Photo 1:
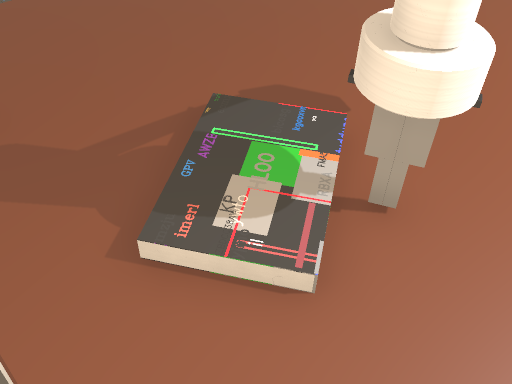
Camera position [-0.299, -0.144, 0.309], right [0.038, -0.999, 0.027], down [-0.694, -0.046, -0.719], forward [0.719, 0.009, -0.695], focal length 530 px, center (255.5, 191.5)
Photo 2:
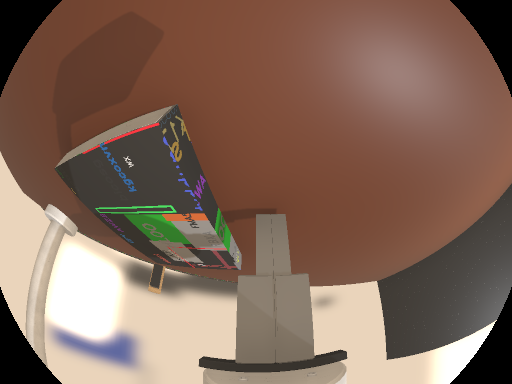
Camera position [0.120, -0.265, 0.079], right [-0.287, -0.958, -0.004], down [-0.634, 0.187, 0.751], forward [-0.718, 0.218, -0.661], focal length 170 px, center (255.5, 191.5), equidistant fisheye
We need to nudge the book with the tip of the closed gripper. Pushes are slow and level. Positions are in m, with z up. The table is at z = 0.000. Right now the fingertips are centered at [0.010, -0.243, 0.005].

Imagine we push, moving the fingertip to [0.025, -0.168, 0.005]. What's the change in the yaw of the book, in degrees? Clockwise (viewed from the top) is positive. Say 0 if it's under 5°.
0
